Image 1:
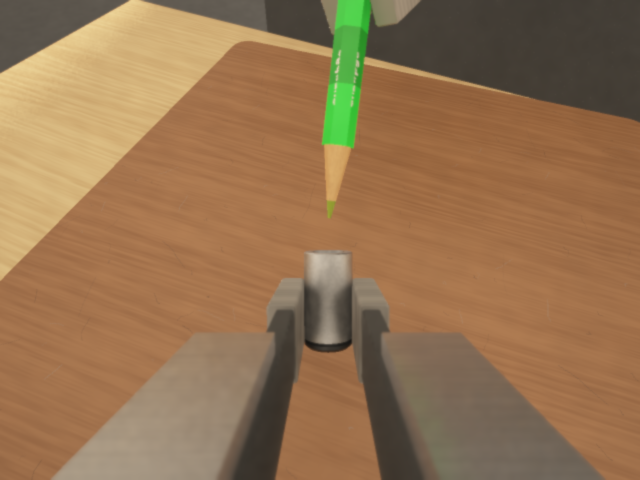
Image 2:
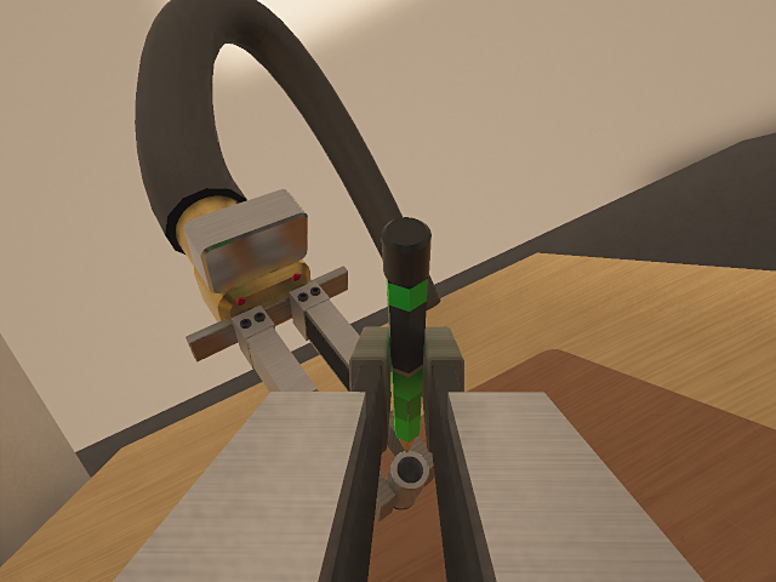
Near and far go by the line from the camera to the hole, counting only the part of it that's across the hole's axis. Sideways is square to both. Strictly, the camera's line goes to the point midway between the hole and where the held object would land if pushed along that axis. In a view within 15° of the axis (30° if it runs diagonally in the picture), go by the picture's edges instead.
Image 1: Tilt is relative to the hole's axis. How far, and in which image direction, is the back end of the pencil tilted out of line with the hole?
7° to the right
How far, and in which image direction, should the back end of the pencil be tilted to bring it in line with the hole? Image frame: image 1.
7° to the left
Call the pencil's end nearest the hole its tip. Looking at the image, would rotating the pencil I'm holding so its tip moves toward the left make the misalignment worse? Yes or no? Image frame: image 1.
Yes
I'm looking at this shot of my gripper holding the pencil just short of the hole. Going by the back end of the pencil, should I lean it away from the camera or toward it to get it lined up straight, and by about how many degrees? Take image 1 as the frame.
Away from the camera, 5°
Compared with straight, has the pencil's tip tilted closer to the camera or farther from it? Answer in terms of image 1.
Farther from the camera.
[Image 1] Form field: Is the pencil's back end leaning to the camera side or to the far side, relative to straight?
The back end leans 5° to the camera side.
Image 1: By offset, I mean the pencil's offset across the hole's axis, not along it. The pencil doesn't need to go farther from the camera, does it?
Yes, it does.
